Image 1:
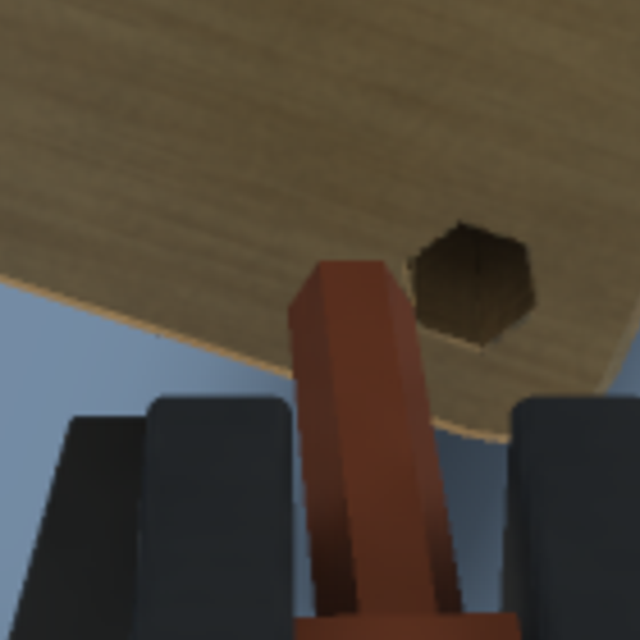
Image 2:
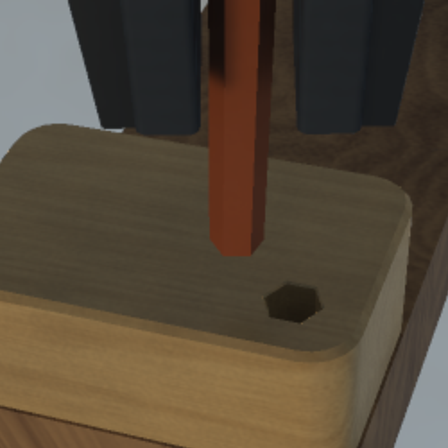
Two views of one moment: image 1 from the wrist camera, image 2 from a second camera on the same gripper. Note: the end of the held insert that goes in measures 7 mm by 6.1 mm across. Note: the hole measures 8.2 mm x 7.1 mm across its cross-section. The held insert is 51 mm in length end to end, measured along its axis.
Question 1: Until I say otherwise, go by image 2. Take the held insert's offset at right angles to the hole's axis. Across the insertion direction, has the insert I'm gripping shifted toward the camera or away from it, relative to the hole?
It has shifted away from the camera.
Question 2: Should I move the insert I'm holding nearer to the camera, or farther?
I should move it nearer.
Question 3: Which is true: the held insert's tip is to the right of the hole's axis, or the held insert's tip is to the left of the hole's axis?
Left
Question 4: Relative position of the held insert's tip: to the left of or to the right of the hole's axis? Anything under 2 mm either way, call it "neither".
Left
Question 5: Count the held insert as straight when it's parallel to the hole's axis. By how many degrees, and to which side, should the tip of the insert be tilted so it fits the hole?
4.1° to the right
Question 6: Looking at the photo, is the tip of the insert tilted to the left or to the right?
To the left.
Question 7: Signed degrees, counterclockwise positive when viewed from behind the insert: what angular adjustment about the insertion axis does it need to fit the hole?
-19.0
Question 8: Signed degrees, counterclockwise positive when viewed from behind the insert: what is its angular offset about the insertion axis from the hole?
+19.0
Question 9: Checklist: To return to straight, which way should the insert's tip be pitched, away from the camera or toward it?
The tip should be pitched 5.3° toward the camera.
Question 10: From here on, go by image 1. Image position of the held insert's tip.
(349, 305)
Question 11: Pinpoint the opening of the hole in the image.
(471, 287)
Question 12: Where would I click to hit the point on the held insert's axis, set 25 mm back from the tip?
(382, 560)
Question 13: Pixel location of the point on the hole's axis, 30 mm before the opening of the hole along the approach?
(491, 533)
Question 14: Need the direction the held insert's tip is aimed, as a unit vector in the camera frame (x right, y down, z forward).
[-0.03, -0.50, 0.87]
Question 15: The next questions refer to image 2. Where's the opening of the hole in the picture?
(293, 301)
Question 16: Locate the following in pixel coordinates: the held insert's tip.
(236, 240)
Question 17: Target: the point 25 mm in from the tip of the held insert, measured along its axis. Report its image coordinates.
(240, 59)
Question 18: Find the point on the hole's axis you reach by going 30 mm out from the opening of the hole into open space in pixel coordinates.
(290, 85)
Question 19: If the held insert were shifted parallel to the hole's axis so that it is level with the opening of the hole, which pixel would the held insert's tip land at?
(239, 291)
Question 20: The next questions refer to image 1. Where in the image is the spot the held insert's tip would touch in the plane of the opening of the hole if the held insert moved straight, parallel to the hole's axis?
(351, 248)
